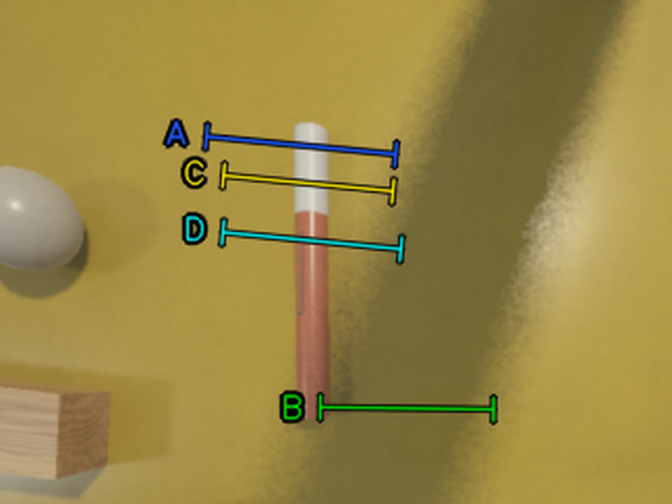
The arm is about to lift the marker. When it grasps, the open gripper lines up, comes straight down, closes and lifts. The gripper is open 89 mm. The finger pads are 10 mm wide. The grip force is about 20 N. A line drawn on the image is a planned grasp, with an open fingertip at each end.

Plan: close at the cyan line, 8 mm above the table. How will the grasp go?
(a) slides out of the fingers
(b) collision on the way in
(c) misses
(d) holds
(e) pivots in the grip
d
